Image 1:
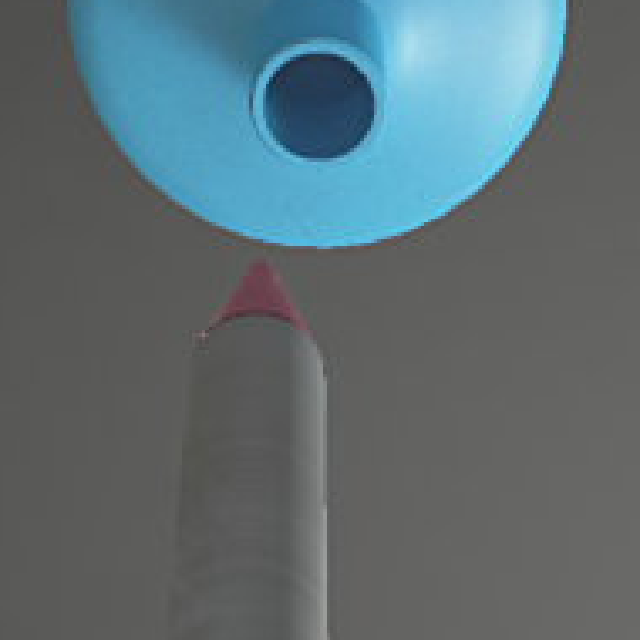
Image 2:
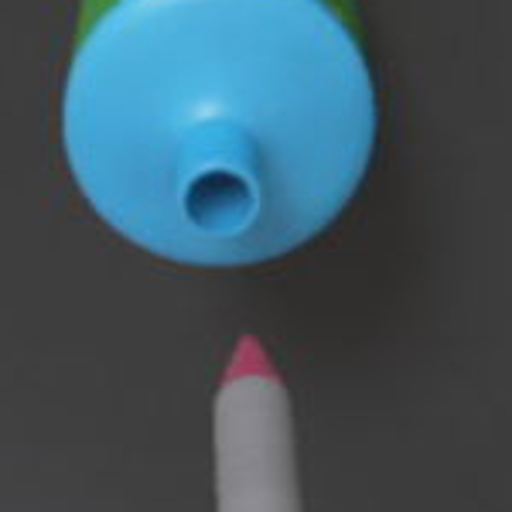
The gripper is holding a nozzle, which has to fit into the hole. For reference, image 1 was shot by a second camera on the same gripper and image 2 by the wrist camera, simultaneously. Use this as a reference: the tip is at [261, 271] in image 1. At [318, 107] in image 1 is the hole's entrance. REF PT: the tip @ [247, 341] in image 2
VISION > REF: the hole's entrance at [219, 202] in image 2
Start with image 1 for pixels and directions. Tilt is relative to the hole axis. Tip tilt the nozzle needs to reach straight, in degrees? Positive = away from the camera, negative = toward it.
+2°
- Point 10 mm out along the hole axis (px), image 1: [319, 143]
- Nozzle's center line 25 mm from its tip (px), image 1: [255, 418]
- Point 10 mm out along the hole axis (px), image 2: [219, 230]
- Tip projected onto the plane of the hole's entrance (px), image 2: [243, 218]
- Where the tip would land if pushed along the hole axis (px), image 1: [268, 109]
